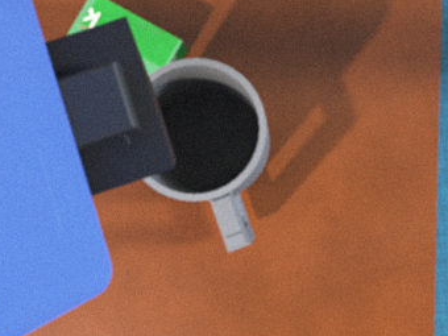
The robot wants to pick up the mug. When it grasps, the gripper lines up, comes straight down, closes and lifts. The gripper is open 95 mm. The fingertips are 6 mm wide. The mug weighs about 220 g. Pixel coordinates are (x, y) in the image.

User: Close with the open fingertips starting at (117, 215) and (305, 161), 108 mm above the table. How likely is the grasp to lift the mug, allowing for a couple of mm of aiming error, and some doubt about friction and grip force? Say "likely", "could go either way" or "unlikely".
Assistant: unlikely
